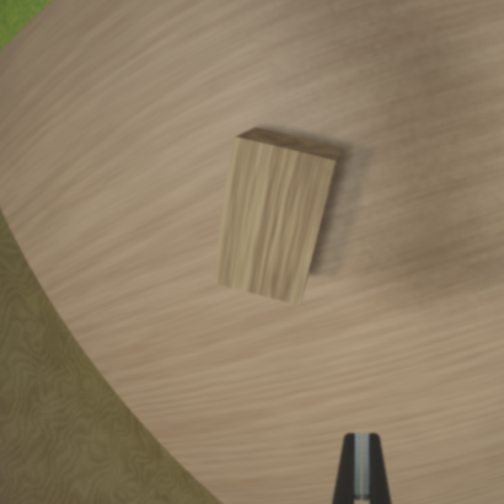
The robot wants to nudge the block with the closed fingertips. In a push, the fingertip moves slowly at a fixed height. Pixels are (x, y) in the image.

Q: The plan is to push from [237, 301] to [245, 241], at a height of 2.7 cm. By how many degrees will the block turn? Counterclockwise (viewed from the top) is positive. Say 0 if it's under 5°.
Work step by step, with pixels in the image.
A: In the image, it goes mostly up.
The center of mass is at [275, 214].
The push's line passes left of the center of mass.
Pushing up, left of the center of mass, turns it clockwise.
Answer: -8
